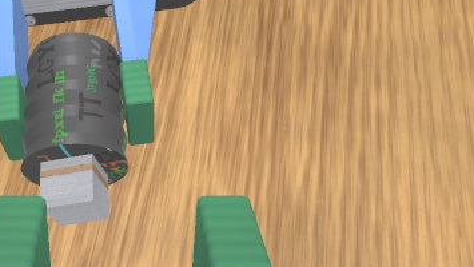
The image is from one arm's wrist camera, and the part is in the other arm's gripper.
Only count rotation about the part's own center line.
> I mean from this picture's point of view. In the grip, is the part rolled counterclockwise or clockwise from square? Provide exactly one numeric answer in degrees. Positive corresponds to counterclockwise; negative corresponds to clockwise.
13
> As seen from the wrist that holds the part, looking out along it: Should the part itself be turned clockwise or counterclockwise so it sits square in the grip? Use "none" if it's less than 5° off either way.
Counterclockwise
